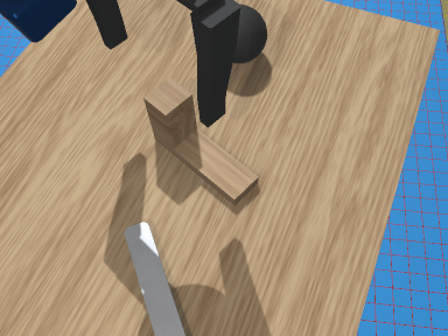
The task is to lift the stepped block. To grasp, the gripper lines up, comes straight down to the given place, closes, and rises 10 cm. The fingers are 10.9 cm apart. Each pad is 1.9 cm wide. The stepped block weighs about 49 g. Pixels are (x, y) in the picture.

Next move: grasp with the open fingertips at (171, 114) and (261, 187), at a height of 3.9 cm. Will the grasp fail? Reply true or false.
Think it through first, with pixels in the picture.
Way in: a finger hits the stepped block at (152, 98).
Answer: true
